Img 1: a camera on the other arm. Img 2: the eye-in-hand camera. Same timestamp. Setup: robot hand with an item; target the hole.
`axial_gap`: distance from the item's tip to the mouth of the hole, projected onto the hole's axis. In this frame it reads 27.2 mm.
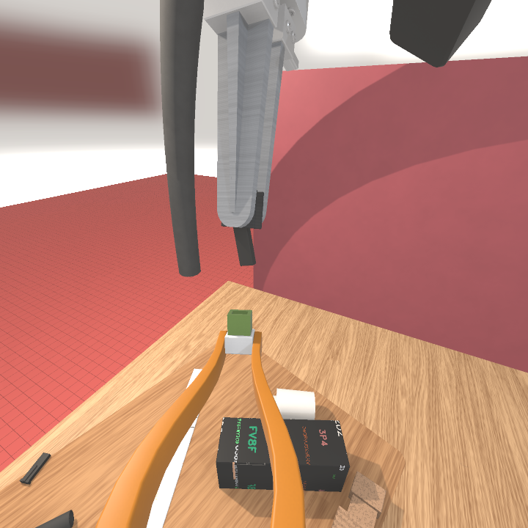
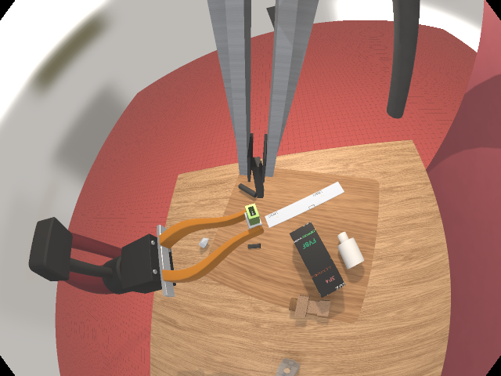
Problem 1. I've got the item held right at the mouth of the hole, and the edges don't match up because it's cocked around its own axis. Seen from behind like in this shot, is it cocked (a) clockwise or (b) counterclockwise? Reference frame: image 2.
a
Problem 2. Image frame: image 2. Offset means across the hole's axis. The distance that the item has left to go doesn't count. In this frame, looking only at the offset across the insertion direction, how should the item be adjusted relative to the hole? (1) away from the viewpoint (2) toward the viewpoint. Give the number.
1
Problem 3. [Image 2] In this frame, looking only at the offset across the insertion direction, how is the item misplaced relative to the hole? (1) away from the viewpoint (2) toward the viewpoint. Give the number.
2
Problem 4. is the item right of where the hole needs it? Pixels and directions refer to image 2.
yes
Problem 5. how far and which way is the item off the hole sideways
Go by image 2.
8.1 mm right
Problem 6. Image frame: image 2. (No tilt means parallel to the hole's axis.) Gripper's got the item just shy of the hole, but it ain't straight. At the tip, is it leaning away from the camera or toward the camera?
Toward
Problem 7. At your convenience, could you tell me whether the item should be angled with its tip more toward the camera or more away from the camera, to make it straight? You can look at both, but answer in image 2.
Away
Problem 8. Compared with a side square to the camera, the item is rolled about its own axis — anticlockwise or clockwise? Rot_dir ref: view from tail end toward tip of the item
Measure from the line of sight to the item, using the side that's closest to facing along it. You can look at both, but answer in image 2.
Clockwise
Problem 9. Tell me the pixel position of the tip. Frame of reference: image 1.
[248, 264]
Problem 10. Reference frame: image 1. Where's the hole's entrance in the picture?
[239, 312]
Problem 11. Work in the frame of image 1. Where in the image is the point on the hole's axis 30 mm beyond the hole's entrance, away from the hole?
[239, 262]
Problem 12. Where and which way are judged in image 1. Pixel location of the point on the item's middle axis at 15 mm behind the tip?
[243, 240]
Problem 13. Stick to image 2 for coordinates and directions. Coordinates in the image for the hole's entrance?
[252, 211]
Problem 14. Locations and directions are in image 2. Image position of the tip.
[260, 193]
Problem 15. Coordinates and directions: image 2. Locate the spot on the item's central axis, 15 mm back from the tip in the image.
[258, 178]
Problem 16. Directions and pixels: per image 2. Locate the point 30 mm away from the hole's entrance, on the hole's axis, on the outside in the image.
[249, 189]
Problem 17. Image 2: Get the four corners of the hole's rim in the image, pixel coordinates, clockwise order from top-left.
[247, 207], [253, 205], [256, 214], [250, 216]
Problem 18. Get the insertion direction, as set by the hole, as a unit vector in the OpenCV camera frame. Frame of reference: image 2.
[0.08, 0.61, 0.79]
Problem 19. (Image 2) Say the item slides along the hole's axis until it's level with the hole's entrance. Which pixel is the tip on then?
[261, 212]
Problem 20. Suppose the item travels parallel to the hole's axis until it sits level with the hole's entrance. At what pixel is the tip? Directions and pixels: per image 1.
[248, 308]
